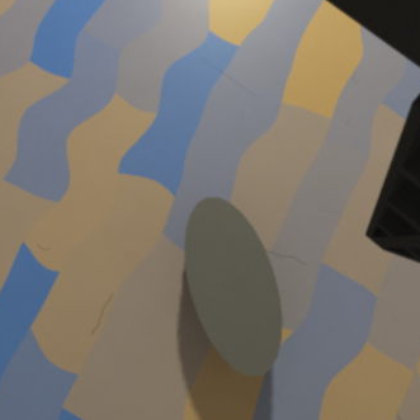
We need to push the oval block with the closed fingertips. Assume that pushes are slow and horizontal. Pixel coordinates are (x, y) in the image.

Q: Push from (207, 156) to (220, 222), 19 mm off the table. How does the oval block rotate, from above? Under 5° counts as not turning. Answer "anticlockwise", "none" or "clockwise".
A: none
